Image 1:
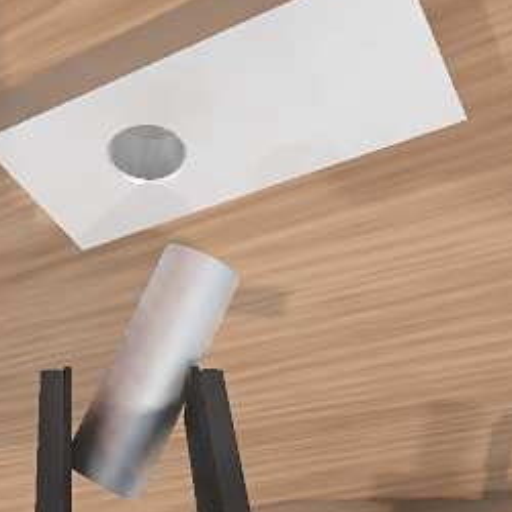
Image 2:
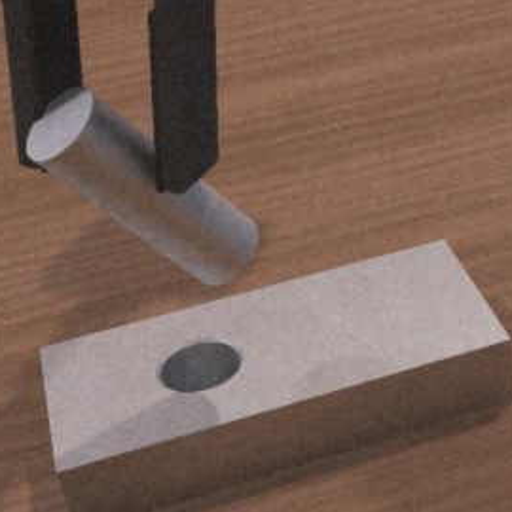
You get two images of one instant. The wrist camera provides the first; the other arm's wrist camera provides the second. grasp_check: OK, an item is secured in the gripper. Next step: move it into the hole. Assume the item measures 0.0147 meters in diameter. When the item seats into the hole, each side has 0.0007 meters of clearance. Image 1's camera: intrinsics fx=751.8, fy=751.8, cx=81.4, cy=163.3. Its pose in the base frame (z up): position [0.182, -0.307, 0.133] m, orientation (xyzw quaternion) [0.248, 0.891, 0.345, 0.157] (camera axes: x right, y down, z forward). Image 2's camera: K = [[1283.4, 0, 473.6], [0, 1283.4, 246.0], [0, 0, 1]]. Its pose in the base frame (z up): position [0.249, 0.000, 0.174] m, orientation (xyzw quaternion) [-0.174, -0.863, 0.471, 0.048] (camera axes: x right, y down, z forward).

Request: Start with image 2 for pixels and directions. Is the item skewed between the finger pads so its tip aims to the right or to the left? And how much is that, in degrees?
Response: Right, 27°
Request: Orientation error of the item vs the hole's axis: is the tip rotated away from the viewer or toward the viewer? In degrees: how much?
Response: Away, 11°
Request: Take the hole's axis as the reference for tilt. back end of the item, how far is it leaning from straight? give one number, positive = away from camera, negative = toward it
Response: -11°
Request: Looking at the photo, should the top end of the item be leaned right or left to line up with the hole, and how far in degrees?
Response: Right, 31°
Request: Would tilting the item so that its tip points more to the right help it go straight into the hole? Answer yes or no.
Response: no
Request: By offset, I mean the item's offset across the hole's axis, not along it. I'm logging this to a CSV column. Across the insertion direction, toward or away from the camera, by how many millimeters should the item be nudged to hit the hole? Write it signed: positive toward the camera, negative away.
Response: -5.8
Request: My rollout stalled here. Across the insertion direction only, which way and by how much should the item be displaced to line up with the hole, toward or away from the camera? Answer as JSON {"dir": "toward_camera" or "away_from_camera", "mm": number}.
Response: {"dir": "away_from_camera", "mm": 5.8}
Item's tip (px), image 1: (202, 263)
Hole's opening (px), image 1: (147, 155)
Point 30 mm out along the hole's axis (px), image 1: (139, 266)
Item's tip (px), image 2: (227, 251)
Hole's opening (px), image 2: (199, 363)
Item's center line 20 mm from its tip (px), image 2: (153, 195)
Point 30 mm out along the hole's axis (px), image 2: (168, 239)
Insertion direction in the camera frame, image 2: [0.08, 0.83, 0.55]
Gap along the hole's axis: 28.2 mm
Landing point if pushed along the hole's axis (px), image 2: (253, 368)
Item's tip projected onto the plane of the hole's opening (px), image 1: (201, 159)
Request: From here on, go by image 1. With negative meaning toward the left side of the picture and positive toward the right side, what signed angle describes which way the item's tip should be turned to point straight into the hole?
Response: -23°
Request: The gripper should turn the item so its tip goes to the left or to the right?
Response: So the tip goes to the left.
